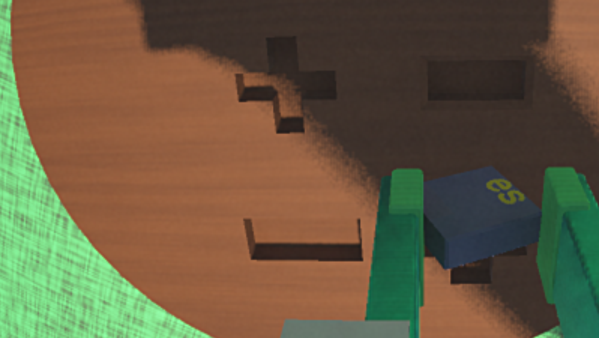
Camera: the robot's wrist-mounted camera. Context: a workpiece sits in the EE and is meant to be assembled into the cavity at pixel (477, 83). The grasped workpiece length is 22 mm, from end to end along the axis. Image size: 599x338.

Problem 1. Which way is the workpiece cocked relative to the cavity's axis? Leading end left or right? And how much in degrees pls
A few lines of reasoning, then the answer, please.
Leading end at [446, 189]
20 mm back along its center line: [490, 235]
If it were straight, that would be at [450, 238]
The difference has a component of 40.2 px right
At about 4.98 px/mm, that's 40.2 / 4.98 = 8.1 mm
Its rear end leans asin(8.1 / 20) = 24° that way, so its leading end points left
Final answer: Left, 24°
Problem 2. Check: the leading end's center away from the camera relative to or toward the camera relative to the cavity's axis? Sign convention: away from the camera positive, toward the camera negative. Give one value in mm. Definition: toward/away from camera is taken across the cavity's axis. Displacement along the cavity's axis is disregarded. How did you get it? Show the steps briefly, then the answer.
Leading end at [446, 189], cavity at [477, 83]
Gap along the axis ≈ 30.3 mm
Pushed straight in, it lands at [442, 134]
Its miss has a component of 45.7 px away from the camera
Scale that way ≈ 3.5 px/mm
Offset = 45.7 / 3.5 = 13.1 mm
Final answer: 13.1
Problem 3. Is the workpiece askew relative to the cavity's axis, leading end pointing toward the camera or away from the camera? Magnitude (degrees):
Toward, 6°
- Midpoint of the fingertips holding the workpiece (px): [482, 218]
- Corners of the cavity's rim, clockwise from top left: [427, 63], [527, 62], [525, 102], [427, 103]
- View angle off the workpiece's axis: 40°
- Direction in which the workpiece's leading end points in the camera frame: [-0.42, -0.43, 0.80]
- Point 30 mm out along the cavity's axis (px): [488, 129]
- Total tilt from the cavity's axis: 24°
